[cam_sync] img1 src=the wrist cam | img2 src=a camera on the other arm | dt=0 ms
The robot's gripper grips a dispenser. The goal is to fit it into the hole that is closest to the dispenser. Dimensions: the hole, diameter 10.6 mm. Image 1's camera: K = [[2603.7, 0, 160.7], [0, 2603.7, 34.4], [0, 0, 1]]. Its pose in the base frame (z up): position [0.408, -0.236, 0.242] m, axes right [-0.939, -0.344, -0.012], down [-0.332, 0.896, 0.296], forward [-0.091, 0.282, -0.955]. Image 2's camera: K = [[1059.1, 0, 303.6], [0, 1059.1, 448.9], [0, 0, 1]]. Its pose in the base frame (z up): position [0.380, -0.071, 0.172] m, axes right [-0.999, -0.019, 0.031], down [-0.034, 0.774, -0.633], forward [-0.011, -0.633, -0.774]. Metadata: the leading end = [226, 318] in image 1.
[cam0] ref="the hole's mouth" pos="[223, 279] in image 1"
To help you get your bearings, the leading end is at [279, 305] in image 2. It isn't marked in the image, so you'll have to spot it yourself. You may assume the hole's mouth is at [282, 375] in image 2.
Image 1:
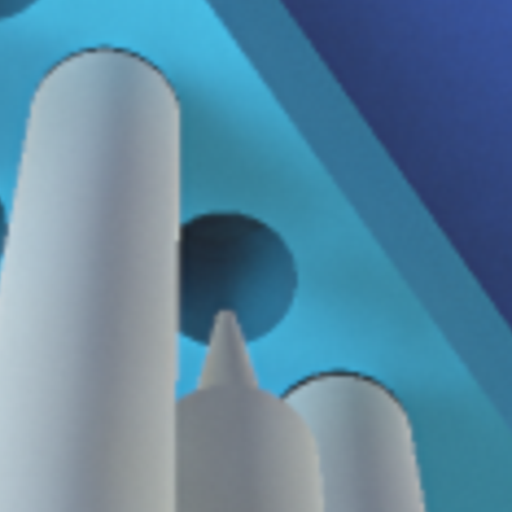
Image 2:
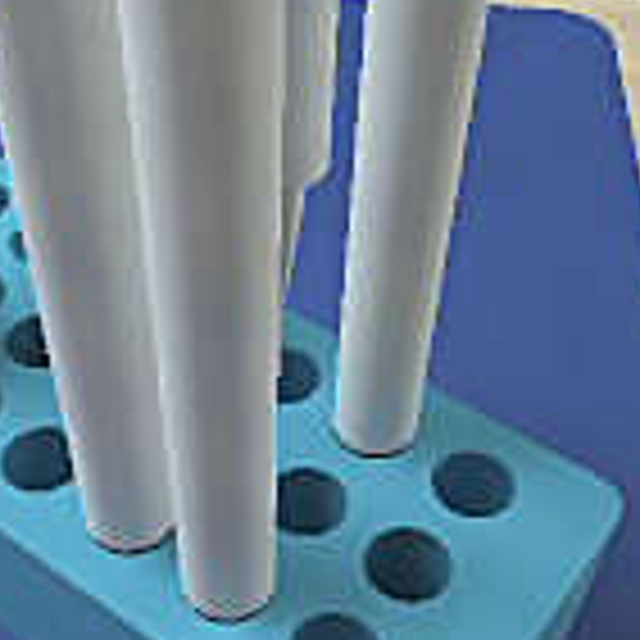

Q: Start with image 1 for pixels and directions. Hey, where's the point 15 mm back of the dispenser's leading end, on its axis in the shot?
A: [228, 414]
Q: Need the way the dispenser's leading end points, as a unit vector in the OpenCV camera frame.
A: [0.01, -0.30, 0.96]
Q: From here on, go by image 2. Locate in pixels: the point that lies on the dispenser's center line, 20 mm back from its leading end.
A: [281, 175]
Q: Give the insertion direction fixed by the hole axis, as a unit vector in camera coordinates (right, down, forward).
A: [-0.03, 0.63, 0.77]
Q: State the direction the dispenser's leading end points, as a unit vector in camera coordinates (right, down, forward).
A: [-0.03, 0.63, 0.77]
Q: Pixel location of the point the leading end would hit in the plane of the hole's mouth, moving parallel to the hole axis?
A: [278, 366]
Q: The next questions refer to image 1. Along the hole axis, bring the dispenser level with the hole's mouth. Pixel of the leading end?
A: [224, 256]
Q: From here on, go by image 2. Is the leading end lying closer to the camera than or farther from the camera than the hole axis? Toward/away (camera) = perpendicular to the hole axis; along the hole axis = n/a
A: Farther
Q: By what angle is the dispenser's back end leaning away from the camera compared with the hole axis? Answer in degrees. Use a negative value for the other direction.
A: 0
